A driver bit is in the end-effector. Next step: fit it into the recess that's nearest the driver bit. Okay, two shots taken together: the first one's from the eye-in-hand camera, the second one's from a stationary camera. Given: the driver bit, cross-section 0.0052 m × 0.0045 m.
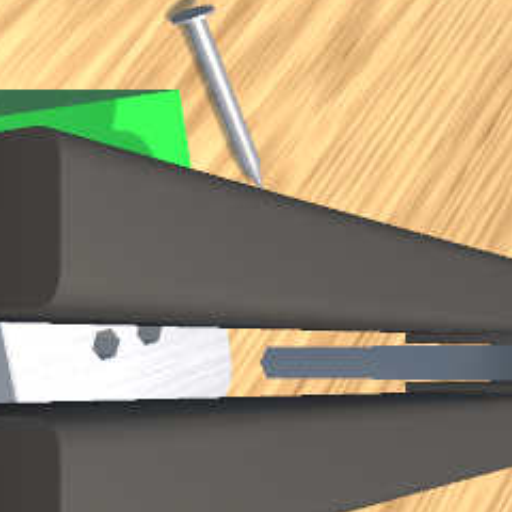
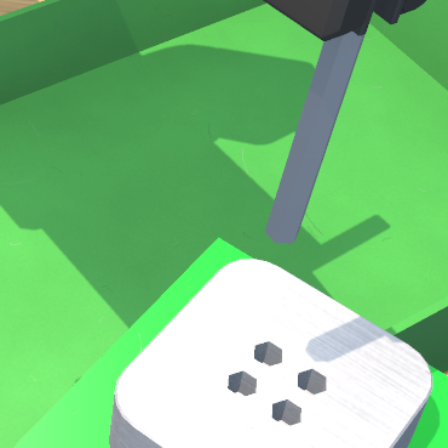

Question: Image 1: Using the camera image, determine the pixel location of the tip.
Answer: (271, 362)
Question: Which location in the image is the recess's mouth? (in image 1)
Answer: (106, 344)
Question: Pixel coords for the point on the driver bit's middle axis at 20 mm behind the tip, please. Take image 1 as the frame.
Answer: (376, 362)
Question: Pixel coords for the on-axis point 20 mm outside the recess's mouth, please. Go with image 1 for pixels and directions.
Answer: (192, 357)
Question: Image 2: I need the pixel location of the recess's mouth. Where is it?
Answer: (242, 384)
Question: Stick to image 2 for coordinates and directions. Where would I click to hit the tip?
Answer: (280, 234)
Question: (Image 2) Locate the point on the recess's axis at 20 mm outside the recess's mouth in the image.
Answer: (259, 310)
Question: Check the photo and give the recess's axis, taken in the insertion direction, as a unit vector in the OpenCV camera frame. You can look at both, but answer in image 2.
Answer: [-0.05, 0.70, 0.71]
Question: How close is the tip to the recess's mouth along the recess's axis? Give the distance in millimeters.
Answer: 37.0 mm
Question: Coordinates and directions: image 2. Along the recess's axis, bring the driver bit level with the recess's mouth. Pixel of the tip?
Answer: (245, 379)
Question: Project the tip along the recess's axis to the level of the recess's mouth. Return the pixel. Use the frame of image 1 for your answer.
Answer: (104, 337)
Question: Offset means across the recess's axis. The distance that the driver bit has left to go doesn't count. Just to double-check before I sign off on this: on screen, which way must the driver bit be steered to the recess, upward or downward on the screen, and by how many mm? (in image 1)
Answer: Downward, 1.1 mm
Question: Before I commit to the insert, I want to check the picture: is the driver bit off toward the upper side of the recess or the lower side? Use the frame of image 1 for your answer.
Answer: It's off toward the upper side in the picture.
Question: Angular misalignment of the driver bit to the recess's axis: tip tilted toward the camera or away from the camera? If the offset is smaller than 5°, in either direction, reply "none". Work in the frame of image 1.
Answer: none
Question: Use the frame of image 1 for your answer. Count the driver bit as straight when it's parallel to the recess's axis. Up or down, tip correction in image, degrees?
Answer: Up 6°
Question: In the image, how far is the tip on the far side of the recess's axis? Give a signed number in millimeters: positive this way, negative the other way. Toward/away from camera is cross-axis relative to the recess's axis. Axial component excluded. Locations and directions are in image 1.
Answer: -0.5
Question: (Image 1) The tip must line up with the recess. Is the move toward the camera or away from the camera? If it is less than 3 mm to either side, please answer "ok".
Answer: ok
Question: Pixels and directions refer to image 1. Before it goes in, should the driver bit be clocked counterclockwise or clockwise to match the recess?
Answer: counterclockwise
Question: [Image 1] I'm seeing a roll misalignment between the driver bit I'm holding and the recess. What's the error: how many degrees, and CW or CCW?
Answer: 17° CW
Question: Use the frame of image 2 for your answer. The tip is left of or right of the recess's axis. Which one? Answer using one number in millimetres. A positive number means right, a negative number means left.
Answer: 0.4
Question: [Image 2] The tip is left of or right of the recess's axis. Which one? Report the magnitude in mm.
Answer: Right, 0.4 mm
